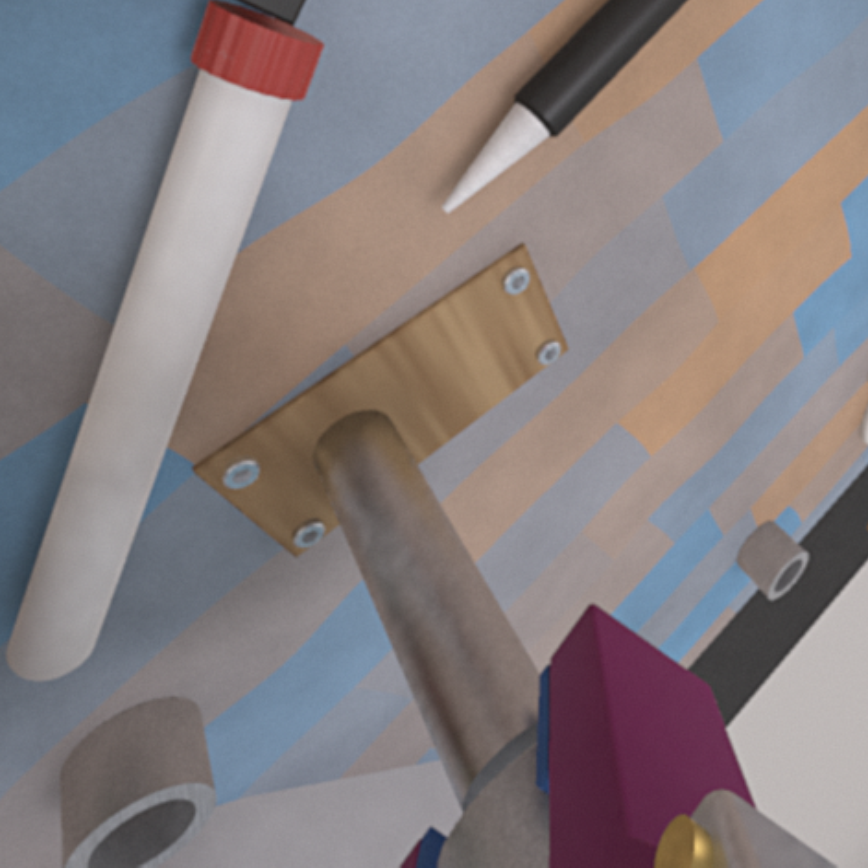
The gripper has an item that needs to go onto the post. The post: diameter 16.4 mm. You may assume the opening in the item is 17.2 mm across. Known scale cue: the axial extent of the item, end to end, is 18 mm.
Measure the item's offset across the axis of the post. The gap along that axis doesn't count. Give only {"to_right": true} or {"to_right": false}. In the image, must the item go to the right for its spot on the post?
{"to_right": true}
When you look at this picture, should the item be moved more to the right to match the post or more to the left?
right
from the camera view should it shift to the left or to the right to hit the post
to the right
